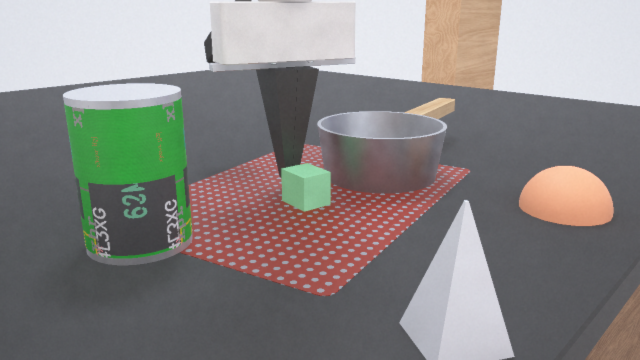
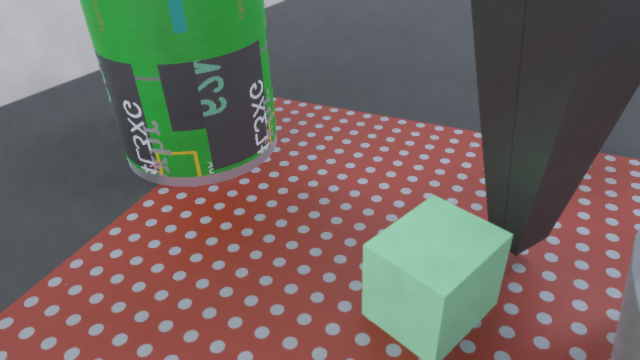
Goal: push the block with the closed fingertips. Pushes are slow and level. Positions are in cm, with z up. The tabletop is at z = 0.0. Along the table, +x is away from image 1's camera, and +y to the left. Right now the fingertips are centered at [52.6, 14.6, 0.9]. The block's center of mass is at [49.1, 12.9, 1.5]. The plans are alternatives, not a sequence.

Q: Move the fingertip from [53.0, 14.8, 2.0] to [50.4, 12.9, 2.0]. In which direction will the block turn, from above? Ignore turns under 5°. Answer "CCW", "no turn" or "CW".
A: CW

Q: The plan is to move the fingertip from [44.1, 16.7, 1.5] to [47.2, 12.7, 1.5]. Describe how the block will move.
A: It slides, and turns counterclockwise by about 20° (seen from above).

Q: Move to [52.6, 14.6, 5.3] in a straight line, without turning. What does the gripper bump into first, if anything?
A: Nothing
